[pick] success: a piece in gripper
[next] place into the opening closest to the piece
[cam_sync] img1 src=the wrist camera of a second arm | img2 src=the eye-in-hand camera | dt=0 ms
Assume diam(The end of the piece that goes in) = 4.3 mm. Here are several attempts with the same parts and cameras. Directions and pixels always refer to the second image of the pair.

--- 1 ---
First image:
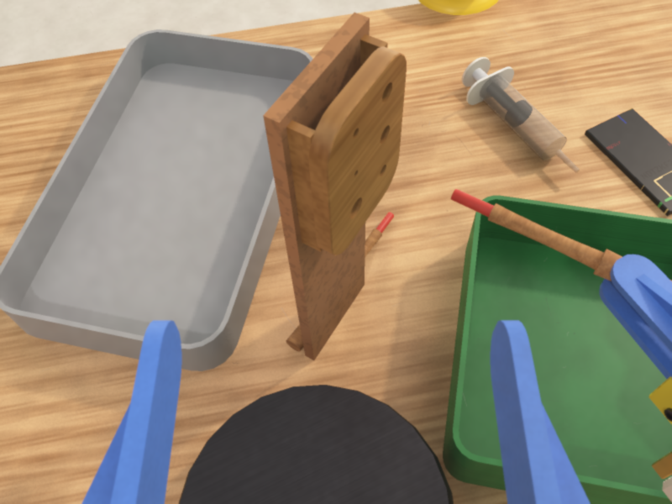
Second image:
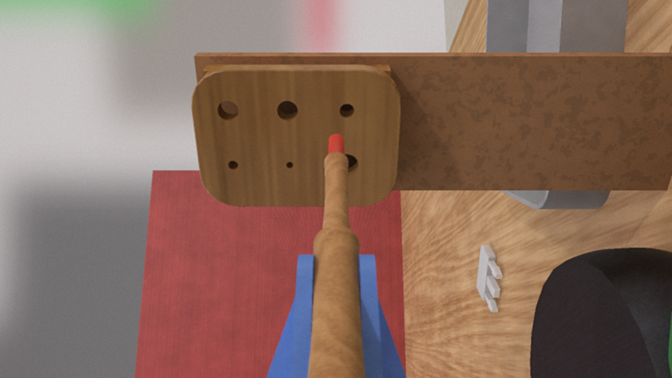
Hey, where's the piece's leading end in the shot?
[336, 140]

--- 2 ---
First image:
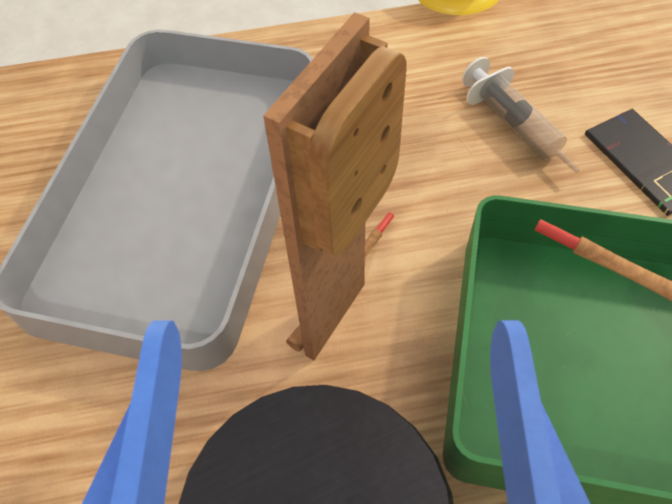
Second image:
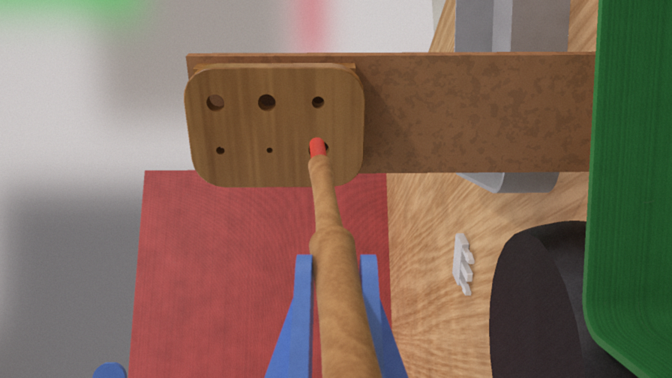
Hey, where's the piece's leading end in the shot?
[316, 144]

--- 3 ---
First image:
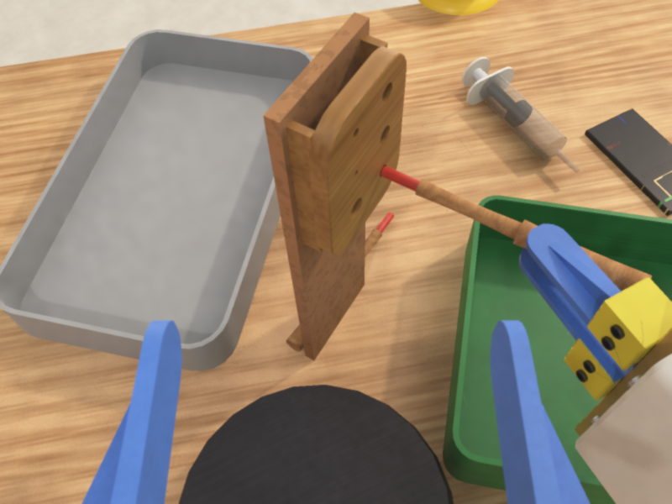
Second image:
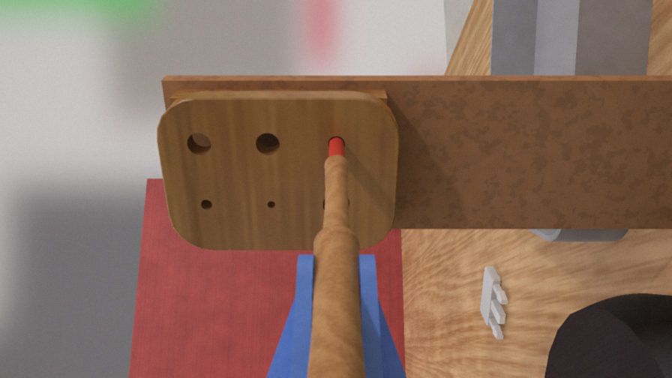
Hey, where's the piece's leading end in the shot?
[336, 144]

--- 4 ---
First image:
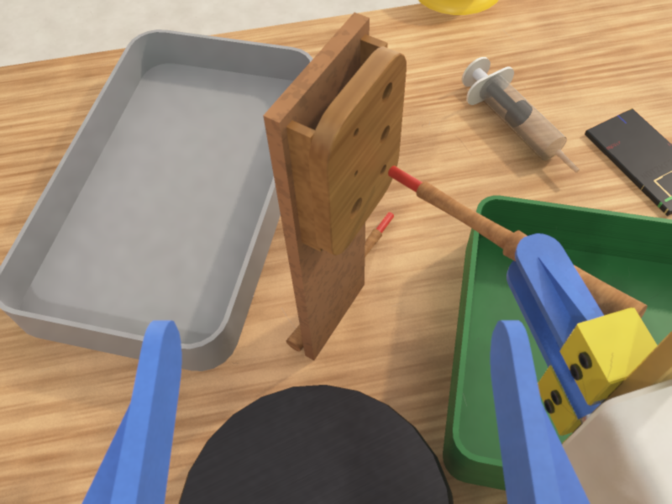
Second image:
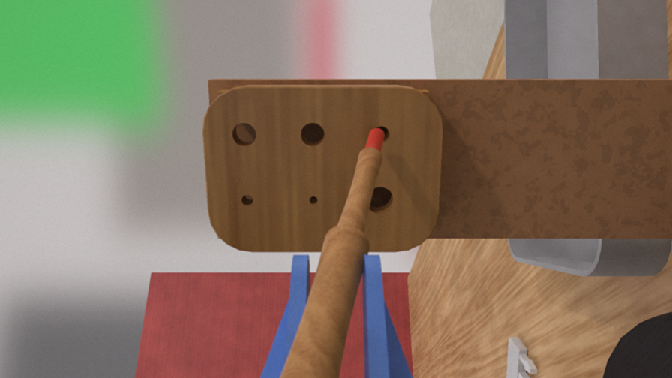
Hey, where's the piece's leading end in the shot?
[377, 134]
